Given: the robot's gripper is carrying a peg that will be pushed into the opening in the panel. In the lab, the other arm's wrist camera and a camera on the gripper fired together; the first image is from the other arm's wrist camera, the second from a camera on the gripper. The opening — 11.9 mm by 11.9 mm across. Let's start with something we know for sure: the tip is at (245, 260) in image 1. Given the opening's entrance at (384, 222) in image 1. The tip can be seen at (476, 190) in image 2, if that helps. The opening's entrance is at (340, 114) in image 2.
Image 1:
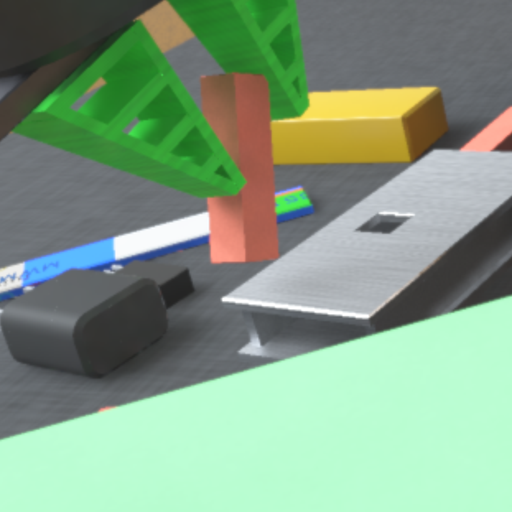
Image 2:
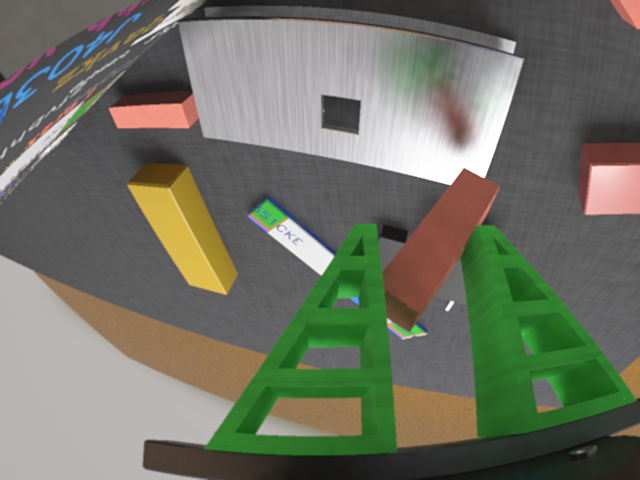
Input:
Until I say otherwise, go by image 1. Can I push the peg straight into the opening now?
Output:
Not yet. Tilt the peg's rear end 11° to the left and 19° toward the viewer, pivoting on its tip. Shift the peg 37 mm to the right and 25 mm away from the viewer. Then guide it straight in.
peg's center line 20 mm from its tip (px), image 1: (240, 179)
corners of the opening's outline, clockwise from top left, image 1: (354, 230), (379, 212), (413, 215), (389, 233)
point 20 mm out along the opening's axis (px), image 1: (368, 155)
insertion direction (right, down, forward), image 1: [0.16, 0.91, 0.38]
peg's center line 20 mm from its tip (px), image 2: (446, 234)
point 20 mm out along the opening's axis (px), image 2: (319, 151)
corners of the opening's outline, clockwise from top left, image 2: (320, 94), (360, 100), (358, 134), (321, 128)
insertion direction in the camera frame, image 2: [0.32, -0.74, 0.59]
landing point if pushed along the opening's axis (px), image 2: (476, 170)
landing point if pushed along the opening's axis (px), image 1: (255, 294)
